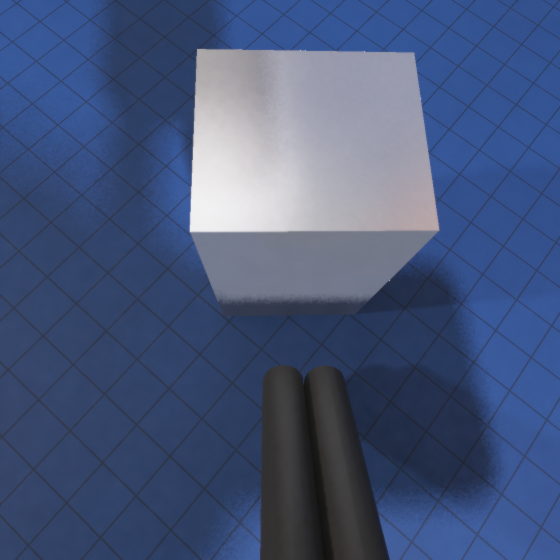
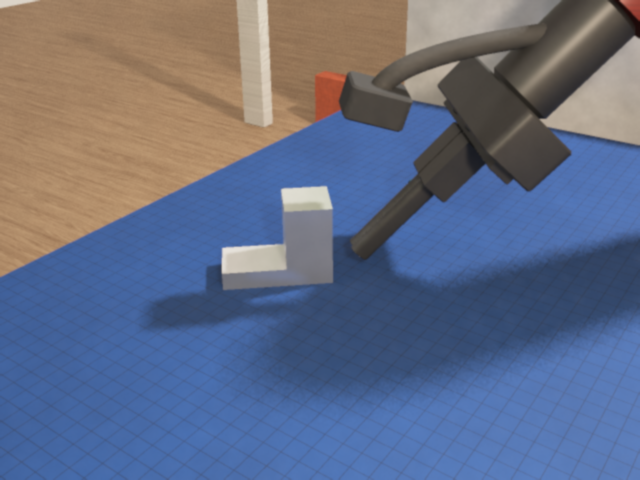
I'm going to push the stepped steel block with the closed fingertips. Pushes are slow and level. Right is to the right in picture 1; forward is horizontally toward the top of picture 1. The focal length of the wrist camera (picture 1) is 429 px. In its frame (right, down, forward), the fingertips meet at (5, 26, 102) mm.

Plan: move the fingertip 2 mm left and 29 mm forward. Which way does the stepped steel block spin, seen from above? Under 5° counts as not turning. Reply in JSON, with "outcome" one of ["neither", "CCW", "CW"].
{"outcome": "neither"}

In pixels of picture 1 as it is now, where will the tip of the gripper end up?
(293, 274)

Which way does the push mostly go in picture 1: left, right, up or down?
up

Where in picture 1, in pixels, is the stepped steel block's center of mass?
(293, 189)
